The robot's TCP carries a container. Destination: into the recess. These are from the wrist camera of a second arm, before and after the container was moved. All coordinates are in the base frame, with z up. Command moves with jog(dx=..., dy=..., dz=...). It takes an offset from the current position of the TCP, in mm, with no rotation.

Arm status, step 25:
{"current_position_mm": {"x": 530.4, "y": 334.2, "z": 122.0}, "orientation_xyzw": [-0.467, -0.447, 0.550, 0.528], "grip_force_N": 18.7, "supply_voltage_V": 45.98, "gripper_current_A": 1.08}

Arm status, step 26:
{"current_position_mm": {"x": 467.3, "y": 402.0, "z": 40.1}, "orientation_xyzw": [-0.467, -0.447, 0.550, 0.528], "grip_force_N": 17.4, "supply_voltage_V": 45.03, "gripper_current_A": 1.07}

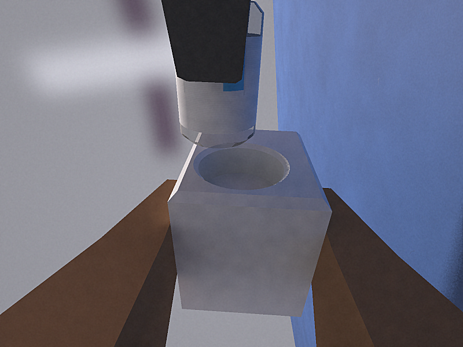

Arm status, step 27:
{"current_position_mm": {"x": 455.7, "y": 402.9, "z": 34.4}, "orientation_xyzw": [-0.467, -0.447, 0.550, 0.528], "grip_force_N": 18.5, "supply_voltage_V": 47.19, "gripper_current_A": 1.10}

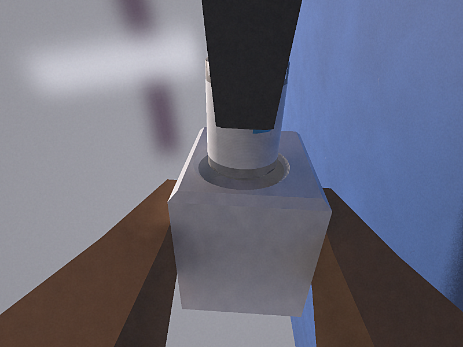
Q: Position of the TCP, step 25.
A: {"x": 530.4, "y": 334.2, "z": 122.0}
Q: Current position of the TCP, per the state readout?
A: {"x": 455.7, "y": 402.9, "z": 34.4}
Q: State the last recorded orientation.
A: [-0.467, -0.447, 0.550, 0.528]
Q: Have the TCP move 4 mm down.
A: jog(dx=0.0, dy=0.0, dz=-4.0)
